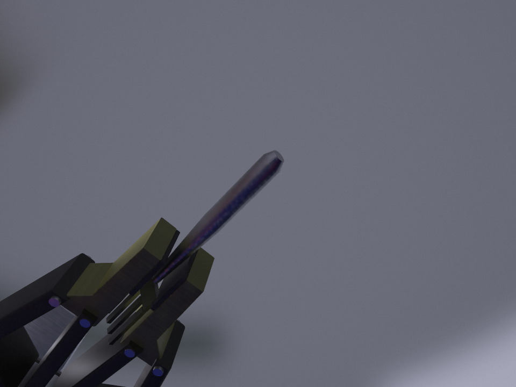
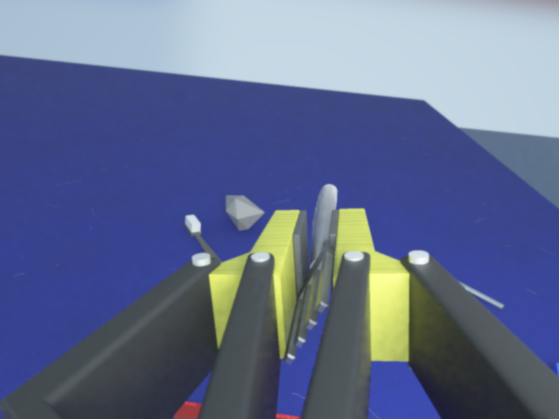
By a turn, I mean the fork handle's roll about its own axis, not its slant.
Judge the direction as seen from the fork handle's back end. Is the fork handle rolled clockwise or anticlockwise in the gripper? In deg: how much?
31° clockwise

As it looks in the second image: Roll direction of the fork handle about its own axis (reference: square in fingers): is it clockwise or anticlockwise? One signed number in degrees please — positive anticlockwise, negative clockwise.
-31

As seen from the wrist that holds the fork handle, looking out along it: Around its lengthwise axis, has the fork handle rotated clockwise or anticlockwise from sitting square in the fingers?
Clockwise

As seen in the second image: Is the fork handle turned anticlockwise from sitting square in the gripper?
No
